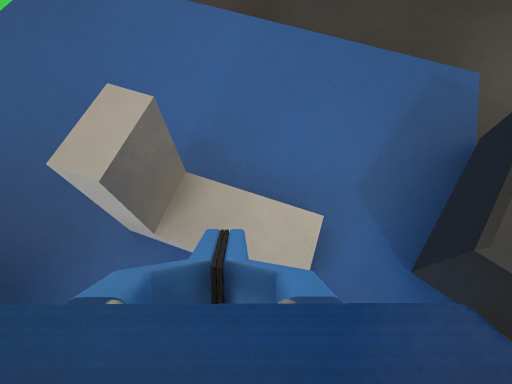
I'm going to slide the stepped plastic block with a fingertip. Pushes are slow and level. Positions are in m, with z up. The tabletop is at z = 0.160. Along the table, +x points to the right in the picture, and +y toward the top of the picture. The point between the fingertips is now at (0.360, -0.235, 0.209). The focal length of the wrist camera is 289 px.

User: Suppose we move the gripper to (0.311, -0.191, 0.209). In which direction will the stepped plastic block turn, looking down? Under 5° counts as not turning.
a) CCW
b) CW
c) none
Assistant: b

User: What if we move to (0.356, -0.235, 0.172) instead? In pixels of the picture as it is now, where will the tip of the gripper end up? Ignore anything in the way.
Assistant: (223, 273)

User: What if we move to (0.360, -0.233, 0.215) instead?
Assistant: (224, 246)

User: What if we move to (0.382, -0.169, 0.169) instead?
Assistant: (272, 161)

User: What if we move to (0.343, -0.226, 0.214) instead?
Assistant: (179, 228)

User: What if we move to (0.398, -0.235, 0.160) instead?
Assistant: (304, 276)

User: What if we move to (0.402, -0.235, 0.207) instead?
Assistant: (333, 258)

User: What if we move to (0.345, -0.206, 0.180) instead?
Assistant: (203, 212)
